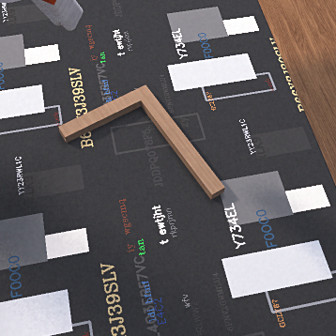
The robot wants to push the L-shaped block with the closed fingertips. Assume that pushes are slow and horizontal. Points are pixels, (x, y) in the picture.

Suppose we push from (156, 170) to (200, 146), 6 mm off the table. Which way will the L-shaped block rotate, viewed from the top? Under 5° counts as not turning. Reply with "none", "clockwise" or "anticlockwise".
anticlockwise
